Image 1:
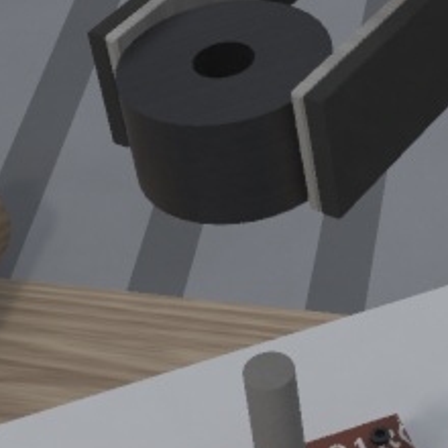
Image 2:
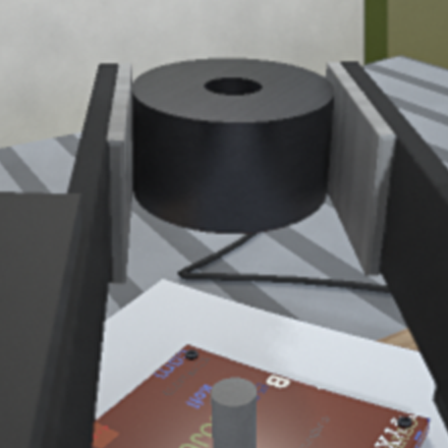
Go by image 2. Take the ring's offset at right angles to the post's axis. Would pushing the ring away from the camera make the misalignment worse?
No
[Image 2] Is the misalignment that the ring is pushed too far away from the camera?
No
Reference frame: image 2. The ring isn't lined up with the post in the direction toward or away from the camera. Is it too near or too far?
Too near
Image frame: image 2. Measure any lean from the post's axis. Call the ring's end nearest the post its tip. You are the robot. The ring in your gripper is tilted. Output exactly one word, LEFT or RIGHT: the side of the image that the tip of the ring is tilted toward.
LEFT
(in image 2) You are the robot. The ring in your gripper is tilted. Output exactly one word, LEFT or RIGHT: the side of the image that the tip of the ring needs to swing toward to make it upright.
RIGHT
